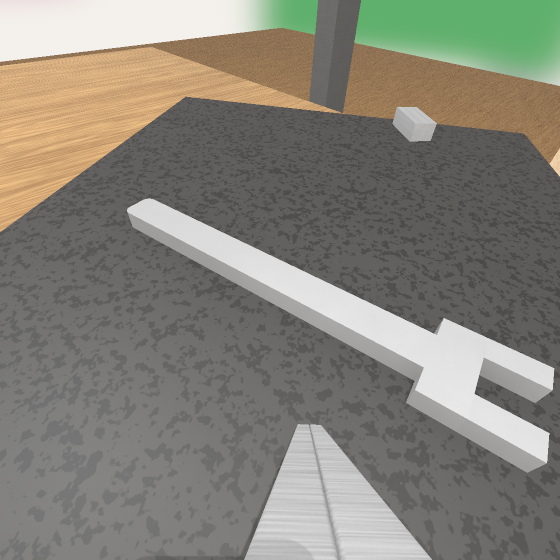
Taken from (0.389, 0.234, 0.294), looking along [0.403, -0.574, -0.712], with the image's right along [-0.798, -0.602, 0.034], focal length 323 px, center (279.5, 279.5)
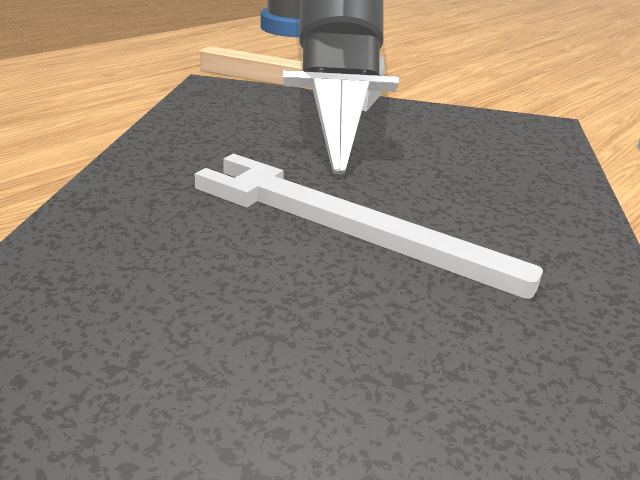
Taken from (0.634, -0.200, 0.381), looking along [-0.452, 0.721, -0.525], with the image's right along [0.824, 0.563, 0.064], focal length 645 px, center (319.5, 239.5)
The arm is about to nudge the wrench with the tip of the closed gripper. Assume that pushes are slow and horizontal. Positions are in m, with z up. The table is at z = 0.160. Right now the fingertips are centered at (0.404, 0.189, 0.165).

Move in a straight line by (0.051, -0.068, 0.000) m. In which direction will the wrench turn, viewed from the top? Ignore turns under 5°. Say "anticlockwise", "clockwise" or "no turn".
no turn

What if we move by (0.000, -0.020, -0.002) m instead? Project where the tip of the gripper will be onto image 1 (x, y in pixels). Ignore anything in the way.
(334, 396)

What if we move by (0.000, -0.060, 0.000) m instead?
(376, 333)
